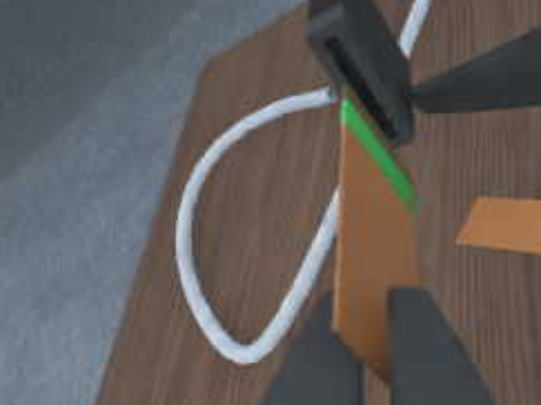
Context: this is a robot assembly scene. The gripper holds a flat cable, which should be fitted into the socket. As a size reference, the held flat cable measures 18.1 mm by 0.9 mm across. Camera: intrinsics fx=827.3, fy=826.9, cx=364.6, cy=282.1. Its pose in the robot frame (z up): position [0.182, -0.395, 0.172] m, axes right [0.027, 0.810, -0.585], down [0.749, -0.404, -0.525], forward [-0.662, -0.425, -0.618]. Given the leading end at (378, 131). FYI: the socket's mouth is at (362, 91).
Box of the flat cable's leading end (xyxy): [342, 83, 410, 175]
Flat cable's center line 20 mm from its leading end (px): (379, 217)
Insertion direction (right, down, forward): [0.00, -0.69, 0.72]
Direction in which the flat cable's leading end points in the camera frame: [0.00, -0.69, 0.72]
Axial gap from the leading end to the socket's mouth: 7.1 mm
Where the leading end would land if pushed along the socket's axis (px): (377, 105)
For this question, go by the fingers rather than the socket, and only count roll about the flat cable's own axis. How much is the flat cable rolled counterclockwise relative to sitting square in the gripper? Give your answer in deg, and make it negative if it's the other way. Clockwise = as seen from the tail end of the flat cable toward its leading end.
31
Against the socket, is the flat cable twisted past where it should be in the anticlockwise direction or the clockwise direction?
anticlockwise
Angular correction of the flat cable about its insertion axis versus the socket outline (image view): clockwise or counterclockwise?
clockwise
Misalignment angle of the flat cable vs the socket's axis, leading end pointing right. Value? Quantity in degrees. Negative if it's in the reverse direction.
0
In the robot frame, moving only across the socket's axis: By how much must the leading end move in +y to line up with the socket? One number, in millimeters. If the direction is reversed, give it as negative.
-0.4
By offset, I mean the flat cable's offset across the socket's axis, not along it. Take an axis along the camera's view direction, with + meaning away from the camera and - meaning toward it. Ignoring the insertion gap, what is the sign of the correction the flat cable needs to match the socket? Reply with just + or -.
-
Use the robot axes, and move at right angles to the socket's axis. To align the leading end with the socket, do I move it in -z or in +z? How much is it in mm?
3.3 mm +z
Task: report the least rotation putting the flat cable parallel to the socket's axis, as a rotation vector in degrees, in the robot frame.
[0, 0, 0]
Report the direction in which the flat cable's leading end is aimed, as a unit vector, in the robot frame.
[-1.00, -0.03, -0.09]
